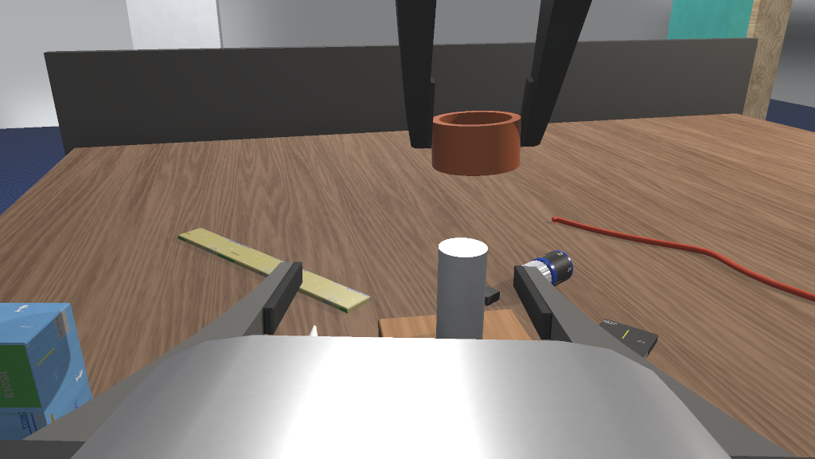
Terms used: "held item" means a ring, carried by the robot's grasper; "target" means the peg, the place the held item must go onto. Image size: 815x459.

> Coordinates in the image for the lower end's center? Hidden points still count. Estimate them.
[475, 164]

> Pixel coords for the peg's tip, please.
[463, 247]

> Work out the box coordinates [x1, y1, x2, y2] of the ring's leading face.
[432, 154, 519, 176]

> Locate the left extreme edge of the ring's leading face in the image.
[432, 165]

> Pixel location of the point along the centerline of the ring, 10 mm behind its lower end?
[475, 141]

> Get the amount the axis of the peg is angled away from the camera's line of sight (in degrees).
67

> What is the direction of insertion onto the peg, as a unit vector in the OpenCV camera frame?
[0.00, 0.93, 0.37]

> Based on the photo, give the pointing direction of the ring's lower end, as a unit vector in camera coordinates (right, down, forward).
[0.05, 0.94, 0.34]

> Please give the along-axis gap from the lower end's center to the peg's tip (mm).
44

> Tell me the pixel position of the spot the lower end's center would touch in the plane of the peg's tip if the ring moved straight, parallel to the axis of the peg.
[471, 258]

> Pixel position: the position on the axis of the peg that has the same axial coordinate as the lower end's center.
[466, 156]

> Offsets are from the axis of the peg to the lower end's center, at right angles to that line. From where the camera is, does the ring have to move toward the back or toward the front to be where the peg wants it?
back

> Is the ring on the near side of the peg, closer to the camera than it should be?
Yes

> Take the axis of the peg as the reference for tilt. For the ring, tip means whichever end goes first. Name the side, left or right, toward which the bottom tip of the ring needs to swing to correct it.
left
